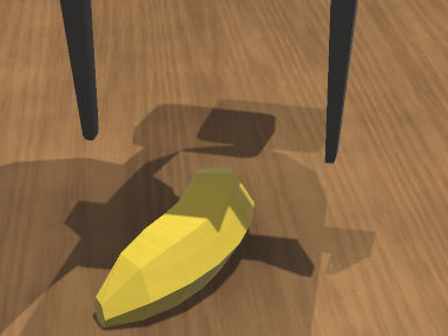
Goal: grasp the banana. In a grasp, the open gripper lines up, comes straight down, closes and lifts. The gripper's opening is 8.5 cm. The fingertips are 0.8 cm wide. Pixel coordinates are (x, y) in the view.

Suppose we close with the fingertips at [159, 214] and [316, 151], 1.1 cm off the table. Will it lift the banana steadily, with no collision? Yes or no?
No
